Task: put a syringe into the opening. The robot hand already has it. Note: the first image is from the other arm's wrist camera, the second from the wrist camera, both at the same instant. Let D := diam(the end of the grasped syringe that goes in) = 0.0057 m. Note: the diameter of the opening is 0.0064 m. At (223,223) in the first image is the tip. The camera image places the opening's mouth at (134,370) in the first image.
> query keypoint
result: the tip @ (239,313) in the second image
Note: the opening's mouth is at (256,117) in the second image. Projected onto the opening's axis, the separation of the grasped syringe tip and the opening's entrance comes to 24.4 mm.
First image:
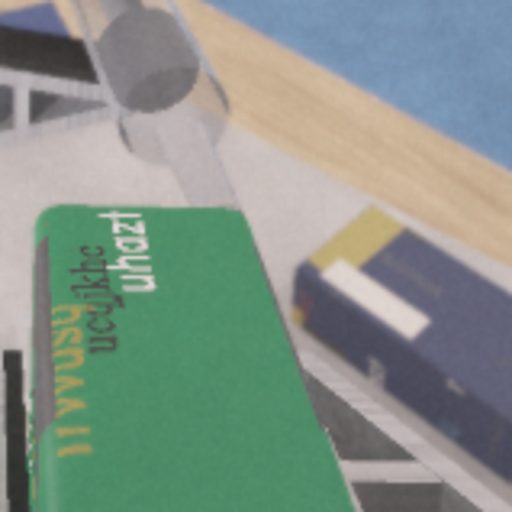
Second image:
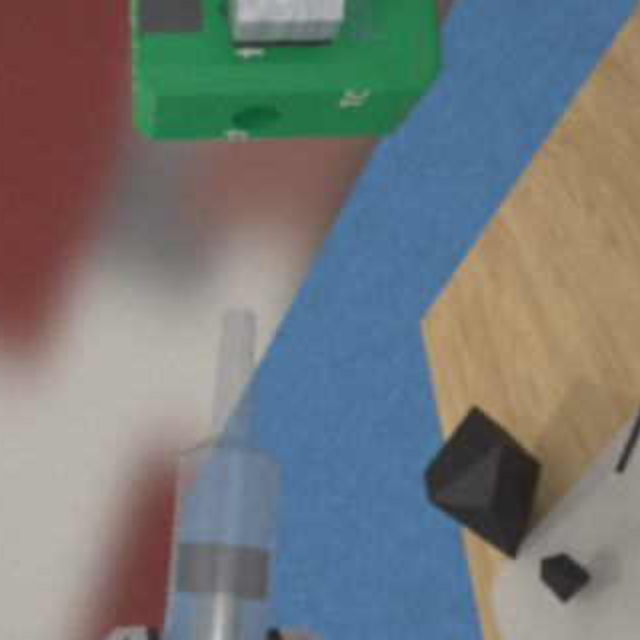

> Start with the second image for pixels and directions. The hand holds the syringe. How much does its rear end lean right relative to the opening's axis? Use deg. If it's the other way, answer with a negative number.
-6
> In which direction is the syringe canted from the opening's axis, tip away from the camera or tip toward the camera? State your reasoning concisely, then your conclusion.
If it were straight, the syringe would be seen about 76° from end-on
It's seen about 68° from end-on
Its rear end leans 76 - 68 = 8° toward the camera, so its tip points away from the camera
Answer: away
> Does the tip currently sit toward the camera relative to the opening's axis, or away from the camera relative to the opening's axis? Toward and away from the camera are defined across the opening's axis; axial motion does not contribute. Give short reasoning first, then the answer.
The second image: tip at (239,313), opening at (256,117)
The first image: tip at (223,223), opening at (134,370)
Let g be the gap along the axis, d the offset away from the second image's camera, and s the offset to the right in the second image
s ≈ -3.7 mm
In the second image it looks 26.4 mm out along the axis: 0.89 g + 0.46 d + 0.01 s = 26.4
In the first image it looks 11.1 mm across the axis (right is positive): 0.94 d - 0.35 s = 11.1
Solving: g = 24.3 mm, d = 10.4 mm
Answer: away
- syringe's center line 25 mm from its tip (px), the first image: (167,103)
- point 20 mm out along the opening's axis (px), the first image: (117,256)
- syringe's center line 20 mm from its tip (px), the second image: (229,449)
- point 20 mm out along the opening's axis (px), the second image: (264,260)
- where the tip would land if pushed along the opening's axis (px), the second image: (231,154)
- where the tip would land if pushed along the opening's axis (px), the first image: (266,354)
